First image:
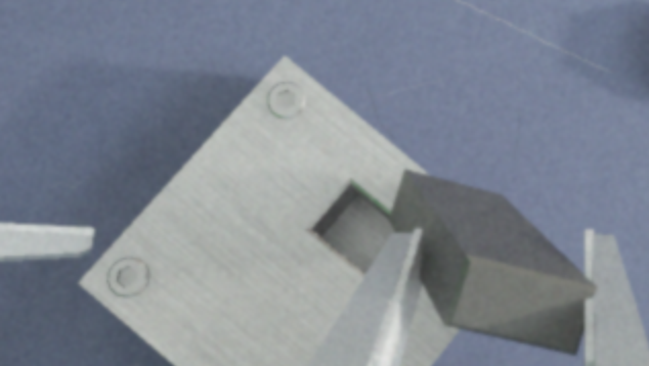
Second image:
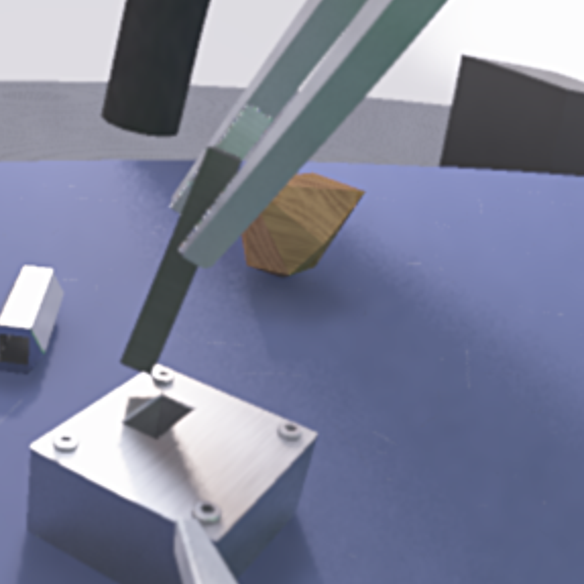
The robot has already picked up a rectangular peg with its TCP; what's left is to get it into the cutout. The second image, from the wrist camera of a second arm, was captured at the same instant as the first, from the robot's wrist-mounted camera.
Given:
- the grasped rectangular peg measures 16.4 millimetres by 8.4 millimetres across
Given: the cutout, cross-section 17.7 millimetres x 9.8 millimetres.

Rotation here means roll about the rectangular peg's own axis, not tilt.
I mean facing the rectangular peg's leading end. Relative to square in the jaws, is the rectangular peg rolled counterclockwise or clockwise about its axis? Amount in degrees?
17 deg counterclockwise
